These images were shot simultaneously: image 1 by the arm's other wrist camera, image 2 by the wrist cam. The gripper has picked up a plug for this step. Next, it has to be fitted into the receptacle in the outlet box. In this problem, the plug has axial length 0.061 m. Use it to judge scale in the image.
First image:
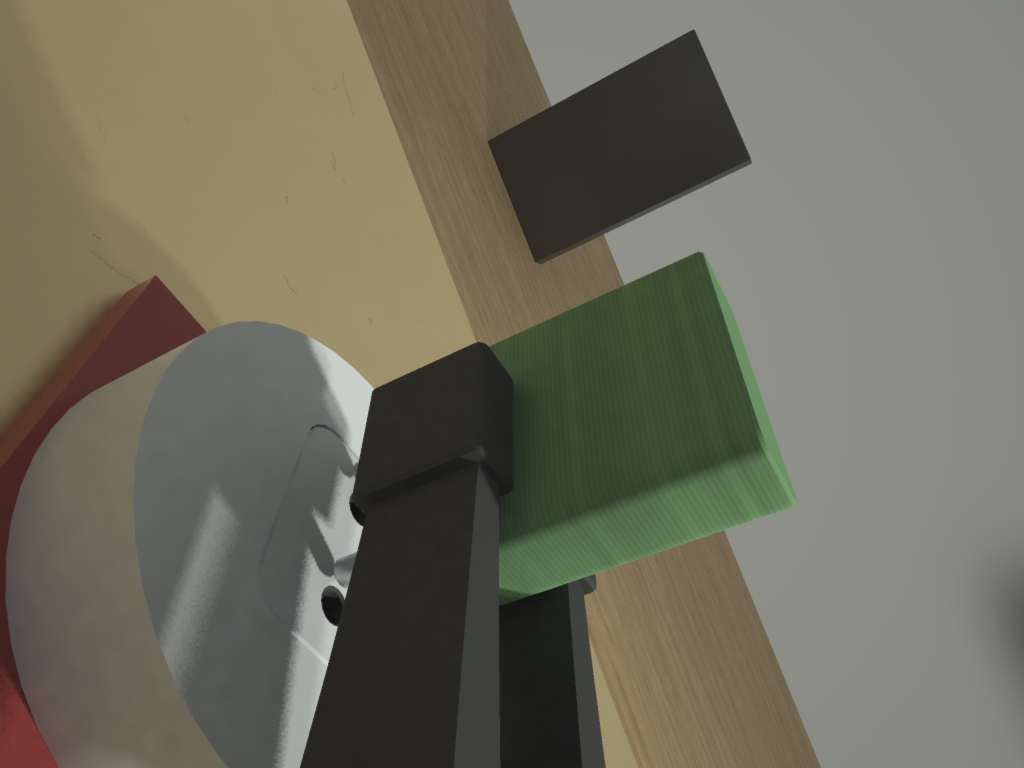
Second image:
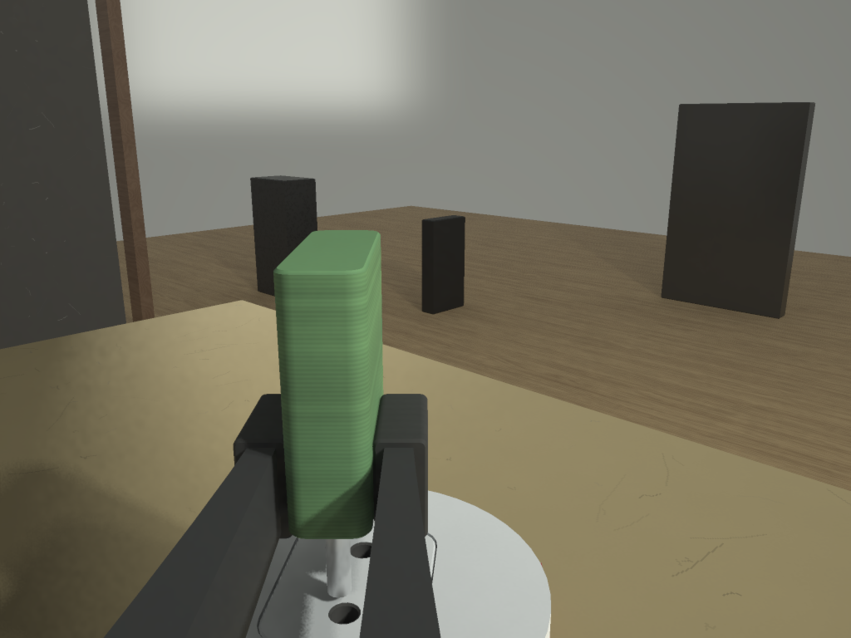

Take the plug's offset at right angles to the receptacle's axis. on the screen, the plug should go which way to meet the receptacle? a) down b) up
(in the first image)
a
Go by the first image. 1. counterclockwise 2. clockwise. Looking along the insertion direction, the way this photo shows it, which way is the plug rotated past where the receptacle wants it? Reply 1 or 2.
1
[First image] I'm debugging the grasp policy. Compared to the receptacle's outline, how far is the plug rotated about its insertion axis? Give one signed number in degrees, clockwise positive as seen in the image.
-5.3°
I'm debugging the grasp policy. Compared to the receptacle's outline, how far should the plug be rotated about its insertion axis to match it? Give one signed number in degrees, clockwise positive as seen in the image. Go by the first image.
5.3°
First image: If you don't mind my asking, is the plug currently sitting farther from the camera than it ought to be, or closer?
farther
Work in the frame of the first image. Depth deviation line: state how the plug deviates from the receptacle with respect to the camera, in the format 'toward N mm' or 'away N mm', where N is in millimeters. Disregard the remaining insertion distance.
away 1.5 mm
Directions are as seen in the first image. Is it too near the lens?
No
